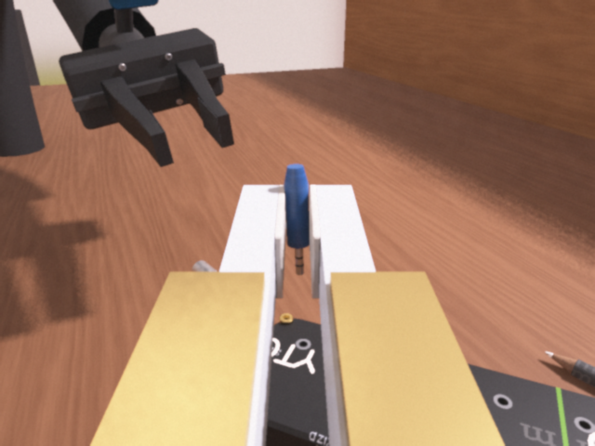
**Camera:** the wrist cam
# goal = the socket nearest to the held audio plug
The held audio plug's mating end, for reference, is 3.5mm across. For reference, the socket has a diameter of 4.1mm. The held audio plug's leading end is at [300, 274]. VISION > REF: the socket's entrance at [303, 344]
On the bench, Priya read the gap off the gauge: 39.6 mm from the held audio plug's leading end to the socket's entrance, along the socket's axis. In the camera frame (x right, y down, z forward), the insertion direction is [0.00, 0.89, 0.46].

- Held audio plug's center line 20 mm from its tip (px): [298, 229]
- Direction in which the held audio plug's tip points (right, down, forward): [0.04, 0.91, 0.40]
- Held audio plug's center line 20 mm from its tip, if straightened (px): [300, 231]
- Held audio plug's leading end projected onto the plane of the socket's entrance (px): [299, 347]
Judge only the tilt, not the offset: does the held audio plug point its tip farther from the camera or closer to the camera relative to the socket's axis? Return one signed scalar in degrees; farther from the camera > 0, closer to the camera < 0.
-3.2
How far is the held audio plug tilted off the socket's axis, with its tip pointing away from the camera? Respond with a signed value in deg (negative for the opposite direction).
-3.2
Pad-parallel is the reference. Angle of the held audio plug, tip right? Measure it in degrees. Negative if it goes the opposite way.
2.3
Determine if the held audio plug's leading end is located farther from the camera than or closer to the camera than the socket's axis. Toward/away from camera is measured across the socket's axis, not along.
Closer
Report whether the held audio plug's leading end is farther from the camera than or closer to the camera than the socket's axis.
Closer
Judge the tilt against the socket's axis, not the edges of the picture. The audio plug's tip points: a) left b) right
b
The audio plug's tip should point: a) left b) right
a
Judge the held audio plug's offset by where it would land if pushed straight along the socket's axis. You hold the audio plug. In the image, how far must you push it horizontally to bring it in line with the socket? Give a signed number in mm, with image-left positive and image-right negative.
-2 mm
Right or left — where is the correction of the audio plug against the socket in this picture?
Right
